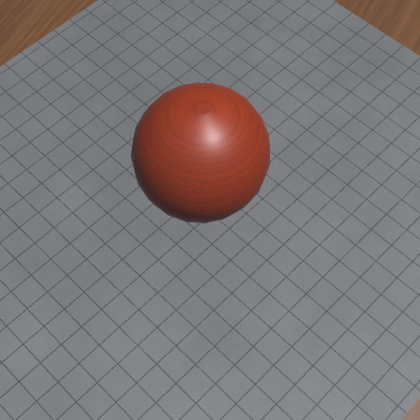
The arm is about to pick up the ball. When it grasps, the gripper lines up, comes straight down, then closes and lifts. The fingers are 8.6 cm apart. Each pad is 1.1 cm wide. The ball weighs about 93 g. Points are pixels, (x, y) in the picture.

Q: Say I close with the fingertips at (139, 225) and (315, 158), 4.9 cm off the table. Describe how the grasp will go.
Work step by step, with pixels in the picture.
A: Way in: clear.
The fingers overlap it by 0.2 cm from their tips.
They only catch its edge, so the first finger pushes it aside.
Answer: A finger catches its edge, and pushes it aside.
